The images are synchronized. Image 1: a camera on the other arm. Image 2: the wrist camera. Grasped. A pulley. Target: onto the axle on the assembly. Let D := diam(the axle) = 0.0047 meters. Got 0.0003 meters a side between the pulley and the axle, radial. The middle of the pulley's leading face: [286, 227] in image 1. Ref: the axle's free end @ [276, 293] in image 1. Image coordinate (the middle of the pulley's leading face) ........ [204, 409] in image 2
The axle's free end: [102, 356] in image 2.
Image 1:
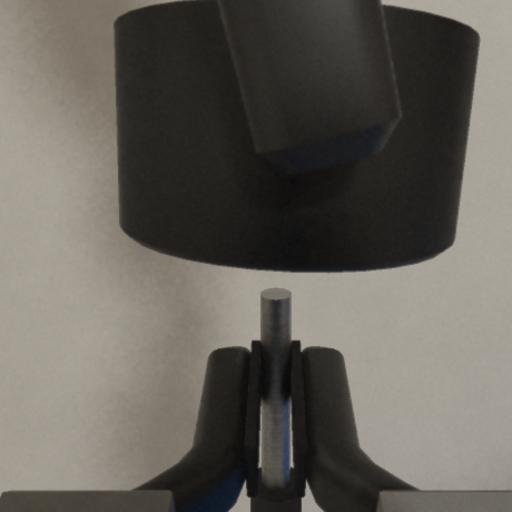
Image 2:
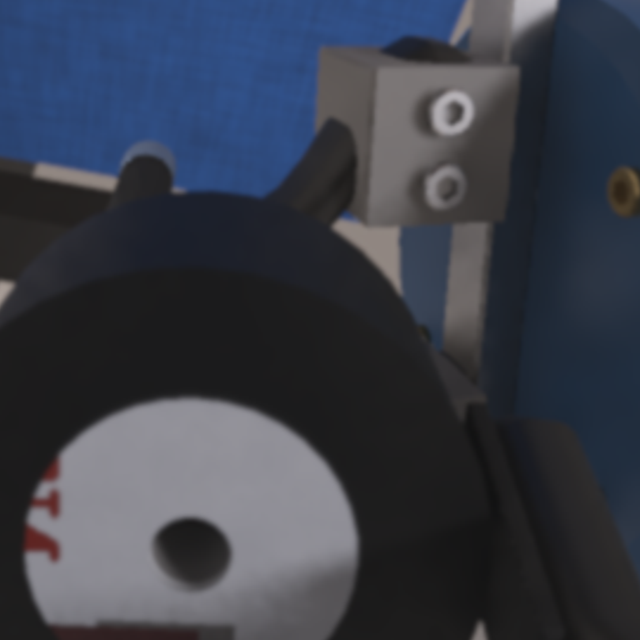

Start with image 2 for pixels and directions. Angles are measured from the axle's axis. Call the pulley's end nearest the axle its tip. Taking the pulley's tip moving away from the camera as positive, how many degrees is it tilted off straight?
2°
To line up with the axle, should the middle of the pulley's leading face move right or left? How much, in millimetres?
Left, 9.8 mm
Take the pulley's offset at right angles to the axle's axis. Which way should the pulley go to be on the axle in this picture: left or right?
left
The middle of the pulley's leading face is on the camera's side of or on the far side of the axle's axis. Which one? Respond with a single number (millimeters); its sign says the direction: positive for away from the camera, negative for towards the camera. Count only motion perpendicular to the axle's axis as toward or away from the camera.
-2.3
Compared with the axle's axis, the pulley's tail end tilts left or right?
Left
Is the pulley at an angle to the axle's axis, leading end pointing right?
Yes
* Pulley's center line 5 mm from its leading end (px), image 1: [288, 186]
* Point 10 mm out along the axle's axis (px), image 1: [276, 228]
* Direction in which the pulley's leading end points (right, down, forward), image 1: [-0.04, 0.98, 0.21]
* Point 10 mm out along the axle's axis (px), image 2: [90, 405]
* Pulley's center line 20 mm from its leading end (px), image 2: [191, 544]
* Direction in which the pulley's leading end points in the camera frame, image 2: [0.02, -0.19, 0.98]
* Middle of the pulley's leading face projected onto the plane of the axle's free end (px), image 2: [205, 347]
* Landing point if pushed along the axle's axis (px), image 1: [285, 322]
